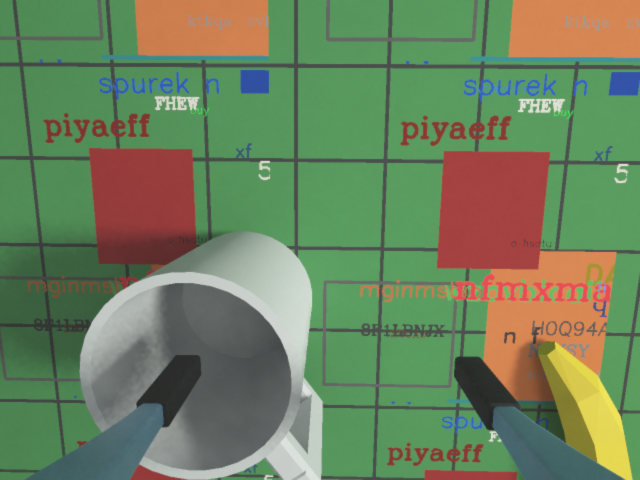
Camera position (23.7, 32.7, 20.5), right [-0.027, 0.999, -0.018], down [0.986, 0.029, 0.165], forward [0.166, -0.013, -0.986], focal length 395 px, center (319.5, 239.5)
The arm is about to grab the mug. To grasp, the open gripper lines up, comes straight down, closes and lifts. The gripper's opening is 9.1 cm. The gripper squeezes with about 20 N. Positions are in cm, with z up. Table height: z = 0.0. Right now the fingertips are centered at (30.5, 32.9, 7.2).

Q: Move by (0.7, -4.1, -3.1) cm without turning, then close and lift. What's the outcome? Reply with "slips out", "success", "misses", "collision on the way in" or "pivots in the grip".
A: success

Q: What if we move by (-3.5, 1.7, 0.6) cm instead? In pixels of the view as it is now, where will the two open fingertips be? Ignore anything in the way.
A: (245, 276) and (521, 277)

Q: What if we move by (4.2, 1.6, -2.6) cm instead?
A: (258, 425) and (464, 427)

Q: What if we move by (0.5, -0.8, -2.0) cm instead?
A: (197, 354) and (418, 355)
